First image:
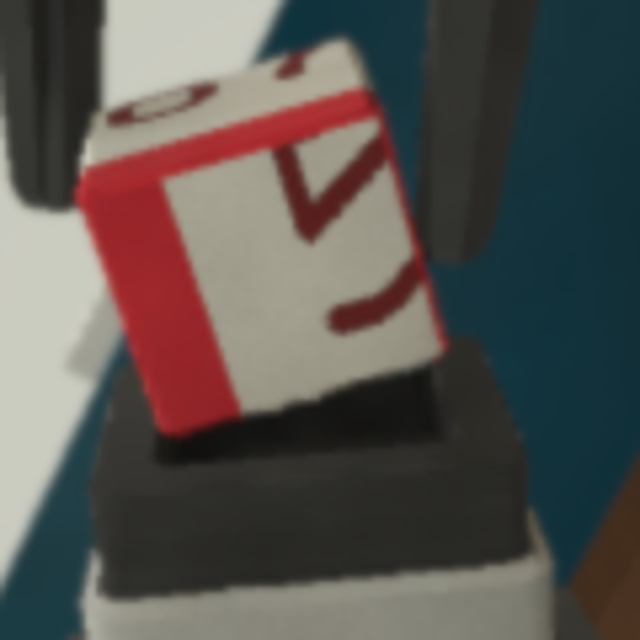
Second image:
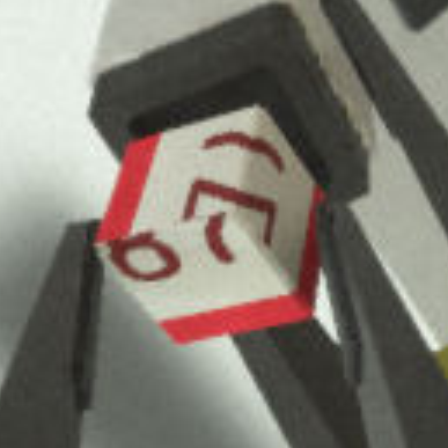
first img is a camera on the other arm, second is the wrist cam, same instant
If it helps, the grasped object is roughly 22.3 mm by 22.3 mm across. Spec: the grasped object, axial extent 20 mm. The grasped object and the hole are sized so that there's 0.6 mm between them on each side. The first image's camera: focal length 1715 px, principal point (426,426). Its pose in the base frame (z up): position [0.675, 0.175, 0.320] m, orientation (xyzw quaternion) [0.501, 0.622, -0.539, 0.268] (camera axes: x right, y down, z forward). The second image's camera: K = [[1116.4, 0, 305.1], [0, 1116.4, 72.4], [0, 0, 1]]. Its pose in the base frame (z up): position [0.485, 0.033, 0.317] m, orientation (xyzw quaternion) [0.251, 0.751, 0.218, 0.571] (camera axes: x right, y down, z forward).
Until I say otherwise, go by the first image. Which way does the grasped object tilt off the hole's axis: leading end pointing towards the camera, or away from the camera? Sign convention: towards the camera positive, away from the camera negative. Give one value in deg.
-6
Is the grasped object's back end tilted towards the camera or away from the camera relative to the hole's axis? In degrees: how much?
Towards, 6°
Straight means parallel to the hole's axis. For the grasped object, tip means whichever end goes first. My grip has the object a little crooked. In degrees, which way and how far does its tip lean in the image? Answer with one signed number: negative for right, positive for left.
-12°
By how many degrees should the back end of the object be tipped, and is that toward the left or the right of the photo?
12°, toward the right.
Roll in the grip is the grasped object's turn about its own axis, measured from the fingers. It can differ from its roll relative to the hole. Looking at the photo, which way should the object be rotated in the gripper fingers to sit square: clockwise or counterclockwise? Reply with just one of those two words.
clockwise
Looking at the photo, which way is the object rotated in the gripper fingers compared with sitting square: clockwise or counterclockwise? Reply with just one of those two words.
counterclockwise
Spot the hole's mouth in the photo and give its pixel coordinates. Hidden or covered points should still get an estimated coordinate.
(303,404)
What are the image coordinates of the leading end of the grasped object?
(298,346)
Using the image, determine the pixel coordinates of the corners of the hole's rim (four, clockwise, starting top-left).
(165,372), (432,349), (463,440), (150,468)
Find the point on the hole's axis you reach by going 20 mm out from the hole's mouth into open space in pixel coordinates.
(282,159)
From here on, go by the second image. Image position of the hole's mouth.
(232,153)
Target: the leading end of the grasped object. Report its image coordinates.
(231,173)
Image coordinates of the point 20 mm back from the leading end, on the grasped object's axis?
(204,285)
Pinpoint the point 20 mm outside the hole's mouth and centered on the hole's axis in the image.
(225,240)
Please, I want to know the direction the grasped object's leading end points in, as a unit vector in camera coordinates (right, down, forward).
[0.13, -0.66, 0.74]
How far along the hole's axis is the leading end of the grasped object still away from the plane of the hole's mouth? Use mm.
5 mm
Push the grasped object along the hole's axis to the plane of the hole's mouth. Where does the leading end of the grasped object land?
(232,153)
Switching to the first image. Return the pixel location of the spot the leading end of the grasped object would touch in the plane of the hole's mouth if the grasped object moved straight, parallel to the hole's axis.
(303,404)
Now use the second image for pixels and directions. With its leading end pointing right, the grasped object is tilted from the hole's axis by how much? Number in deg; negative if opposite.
7
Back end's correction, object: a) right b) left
a
